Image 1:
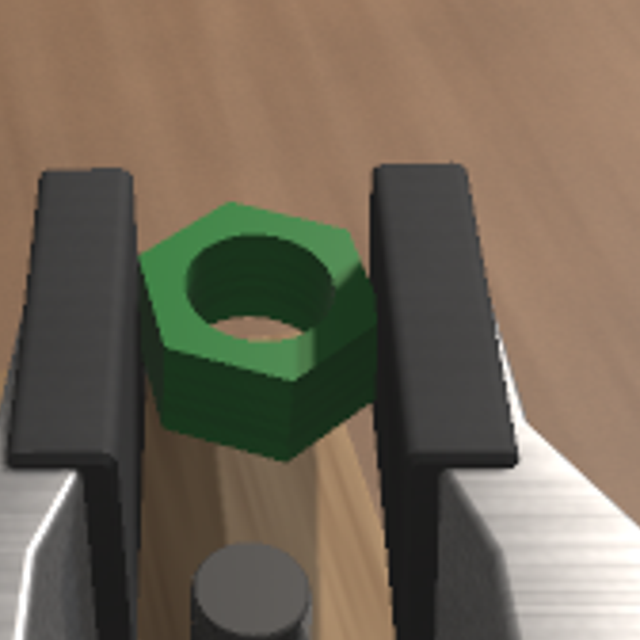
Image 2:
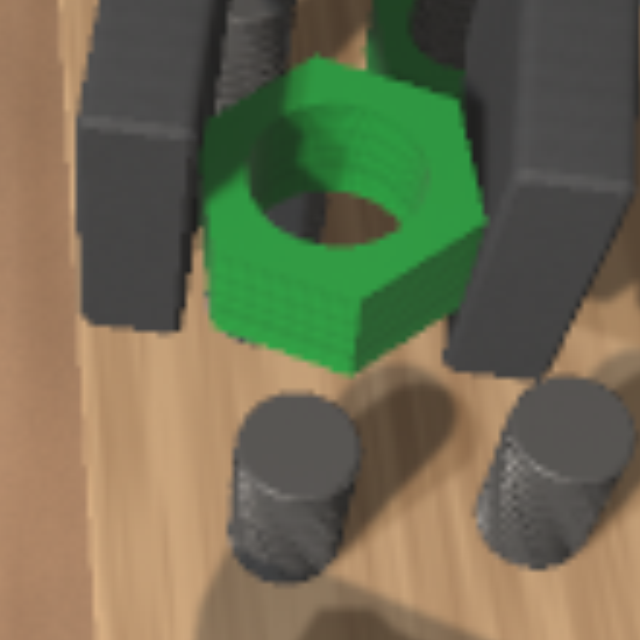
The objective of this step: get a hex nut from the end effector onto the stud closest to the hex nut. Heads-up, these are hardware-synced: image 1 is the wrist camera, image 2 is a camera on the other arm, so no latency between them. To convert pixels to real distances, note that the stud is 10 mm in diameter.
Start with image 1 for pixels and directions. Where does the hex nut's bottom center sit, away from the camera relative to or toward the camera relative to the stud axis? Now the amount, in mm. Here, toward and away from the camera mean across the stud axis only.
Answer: 0.2 mm toward

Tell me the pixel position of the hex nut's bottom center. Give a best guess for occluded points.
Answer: [254, 369]

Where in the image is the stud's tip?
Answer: [251, 587]

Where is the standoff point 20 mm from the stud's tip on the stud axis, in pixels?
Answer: [253, 410]

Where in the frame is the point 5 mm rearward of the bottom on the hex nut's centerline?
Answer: [257, 321]

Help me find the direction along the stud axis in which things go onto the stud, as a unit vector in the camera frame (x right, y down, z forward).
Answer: [0.04, 0.86, 0.51]

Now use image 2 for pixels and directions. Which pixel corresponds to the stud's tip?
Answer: [298, 444]

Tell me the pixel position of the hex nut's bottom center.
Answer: [329, 258]

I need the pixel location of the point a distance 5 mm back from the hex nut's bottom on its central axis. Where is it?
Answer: [333, 209]

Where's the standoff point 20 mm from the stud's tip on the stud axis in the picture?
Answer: [322, 299]

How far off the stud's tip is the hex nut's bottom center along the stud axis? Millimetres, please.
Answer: 24.5 mm

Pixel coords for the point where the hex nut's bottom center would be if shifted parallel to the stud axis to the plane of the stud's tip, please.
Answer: [299, 441]

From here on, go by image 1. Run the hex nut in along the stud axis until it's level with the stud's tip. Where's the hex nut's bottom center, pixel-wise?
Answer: [251, 590]
